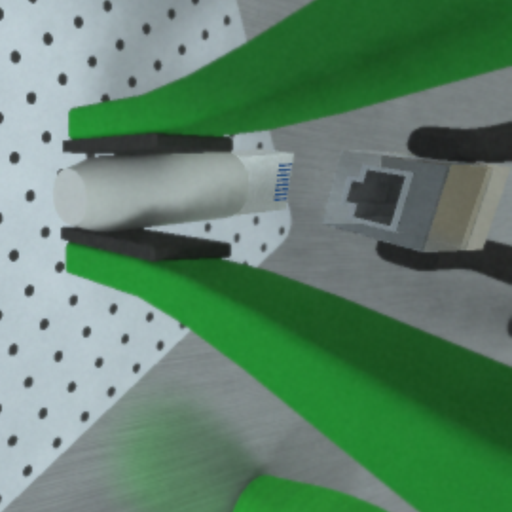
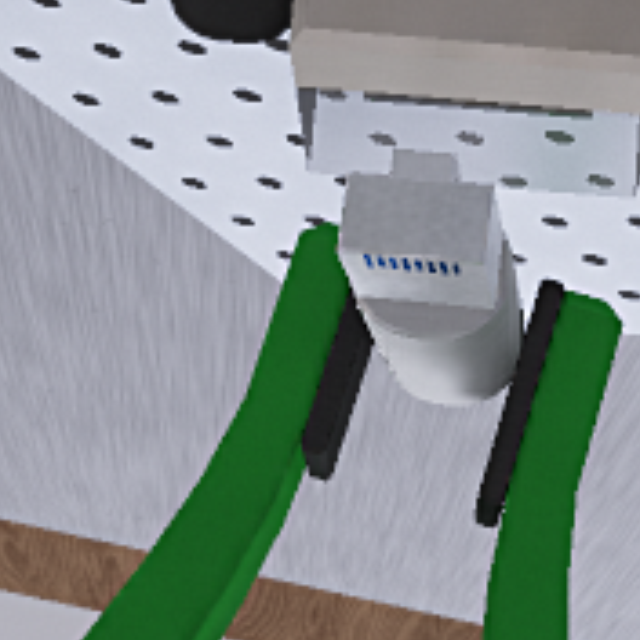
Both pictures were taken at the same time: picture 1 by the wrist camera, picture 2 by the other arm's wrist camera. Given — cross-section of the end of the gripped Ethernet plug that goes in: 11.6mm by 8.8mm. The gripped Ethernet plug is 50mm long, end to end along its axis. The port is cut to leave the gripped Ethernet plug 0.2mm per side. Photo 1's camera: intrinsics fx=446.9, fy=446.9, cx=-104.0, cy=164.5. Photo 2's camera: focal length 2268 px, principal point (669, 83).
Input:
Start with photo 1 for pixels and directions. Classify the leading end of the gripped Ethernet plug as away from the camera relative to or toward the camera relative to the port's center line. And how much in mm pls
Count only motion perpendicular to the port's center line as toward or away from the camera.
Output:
toward, 2.1 mm
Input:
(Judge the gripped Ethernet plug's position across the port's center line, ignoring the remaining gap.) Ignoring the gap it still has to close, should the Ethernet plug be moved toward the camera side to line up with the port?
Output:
No
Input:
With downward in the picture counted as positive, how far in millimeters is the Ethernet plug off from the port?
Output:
-3.8 mm
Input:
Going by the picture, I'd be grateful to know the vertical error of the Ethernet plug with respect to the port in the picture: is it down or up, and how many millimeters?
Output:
Up, 3.8 mm
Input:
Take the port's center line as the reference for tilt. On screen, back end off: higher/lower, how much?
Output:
Lower, 5°
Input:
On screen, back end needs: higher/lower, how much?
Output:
Higher, 5°
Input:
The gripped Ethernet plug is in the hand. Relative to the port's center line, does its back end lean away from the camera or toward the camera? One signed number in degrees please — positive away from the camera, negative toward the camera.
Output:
1
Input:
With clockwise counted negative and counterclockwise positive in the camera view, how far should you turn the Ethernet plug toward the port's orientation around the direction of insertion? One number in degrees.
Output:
-2°
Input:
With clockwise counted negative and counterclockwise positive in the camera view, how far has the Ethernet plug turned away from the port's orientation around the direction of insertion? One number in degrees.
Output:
+2°
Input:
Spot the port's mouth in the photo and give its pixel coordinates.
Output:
(378, 197)
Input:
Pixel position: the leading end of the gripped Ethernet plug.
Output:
(273, 178)
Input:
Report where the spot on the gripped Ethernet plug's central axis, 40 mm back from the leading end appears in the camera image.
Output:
(114, 192)
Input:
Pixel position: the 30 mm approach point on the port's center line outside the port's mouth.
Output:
(290, 196)
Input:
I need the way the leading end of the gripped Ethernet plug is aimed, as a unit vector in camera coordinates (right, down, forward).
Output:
[0.96, -0.06, 0.27]
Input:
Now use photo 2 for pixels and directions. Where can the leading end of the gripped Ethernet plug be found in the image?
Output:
(415, 216)
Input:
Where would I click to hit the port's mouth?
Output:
(484, 39)
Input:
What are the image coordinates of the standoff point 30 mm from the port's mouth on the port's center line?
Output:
(473, 176)
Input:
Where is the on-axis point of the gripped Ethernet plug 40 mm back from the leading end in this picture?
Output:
(451, 331)
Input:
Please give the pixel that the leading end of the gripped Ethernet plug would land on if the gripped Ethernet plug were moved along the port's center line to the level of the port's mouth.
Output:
(415, 51)
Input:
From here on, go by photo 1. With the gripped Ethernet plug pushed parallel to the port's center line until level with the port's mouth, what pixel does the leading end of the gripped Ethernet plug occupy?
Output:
(390, 181)
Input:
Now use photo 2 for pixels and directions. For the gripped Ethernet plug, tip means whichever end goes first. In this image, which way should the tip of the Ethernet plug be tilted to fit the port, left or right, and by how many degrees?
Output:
Right, 5 degrees
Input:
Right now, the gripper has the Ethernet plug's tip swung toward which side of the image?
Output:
Left
